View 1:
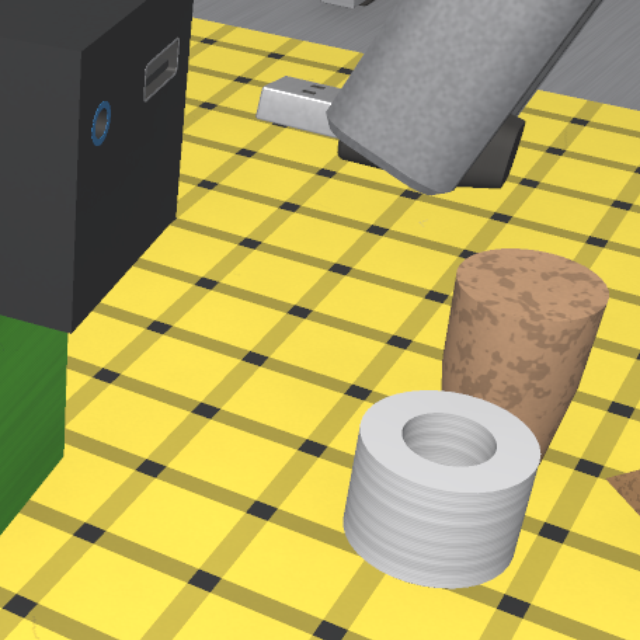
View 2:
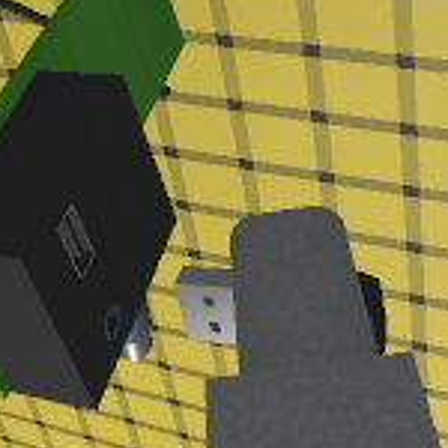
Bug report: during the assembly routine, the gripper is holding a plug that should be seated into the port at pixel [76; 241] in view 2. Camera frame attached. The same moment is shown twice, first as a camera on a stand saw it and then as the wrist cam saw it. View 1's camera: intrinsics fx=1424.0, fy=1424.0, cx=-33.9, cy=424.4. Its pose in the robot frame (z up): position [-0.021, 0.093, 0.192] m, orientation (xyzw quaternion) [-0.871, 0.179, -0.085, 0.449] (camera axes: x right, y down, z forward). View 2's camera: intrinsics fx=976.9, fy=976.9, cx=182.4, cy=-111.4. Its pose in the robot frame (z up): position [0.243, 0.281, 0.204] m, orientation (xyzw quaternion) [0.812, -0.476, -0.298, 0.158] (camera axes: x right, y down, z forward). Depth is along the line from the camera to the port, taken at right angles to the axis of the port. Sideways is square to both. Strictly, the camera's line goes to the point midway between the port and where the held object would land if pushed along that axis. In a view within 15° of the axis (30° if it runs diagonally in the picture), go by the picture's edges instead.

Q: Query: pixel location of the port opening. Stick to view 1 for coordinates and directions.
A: (161, 69)

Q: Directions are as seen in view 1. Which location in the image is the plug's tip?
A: (269, 96)

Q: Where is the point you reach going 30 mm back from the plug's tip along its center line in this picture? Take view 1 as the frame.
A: (487, 148)

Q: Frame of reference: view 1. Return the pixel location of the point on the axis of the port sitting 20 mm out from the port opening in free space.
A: (290, 92)

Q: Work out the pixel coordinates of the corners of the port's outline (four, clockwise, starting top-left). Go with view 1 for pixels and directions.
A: (146, 66), (178, 38), (176, 71), (144, 100)

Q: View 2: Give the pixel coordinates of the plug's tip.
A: (185, 302)

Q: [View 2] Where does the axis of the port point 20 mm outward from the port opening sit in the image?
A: (178, 255)

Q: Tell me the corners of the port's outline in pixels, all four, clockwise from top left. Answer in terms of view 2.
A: (71, 205), (93, 253), (81, 277), (58, 229)

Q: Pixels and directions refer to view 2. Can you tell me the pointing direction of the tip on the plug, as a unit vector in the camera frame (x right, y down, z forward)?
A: [-0.92, 0.09, 0.38]

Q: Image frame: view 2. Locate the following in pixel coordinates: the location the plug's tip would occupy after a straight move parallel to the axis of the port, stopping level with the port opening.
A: (85, 287)

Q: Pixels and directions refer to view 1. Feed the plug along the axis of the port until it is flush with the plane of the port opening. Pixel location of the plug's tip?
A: (139, 72)

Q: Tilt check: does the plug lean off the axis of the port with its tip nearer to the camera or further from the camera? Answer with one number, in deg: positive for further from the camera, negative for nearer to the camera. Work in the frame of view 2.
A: -1

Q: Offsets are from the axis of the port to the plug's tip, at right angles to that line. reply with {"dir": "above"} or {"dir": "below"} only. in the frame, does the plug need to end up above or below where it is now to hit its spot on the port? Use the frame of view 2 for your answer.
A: {"dir": "above"}

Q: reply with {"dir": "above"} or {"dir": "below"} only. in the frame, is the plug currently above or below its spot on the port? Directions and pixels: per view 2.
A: {"dir": "below"}

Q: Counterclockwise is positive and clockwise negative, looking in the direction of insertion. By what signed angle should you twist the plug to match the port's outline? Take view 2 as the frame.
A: +13°

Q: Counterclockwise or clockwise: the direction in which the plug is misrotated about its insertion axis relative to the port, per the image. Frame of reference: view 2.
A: clockwise

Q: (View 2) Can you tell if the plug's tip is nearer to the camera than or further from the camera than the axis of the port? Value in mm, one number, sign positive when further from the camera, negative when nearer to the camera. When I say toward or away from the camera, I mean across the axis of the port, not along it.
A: 6

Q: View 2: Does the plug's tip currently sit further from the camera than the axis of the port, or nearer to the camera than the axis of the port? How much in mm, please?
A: Further, 6 mm
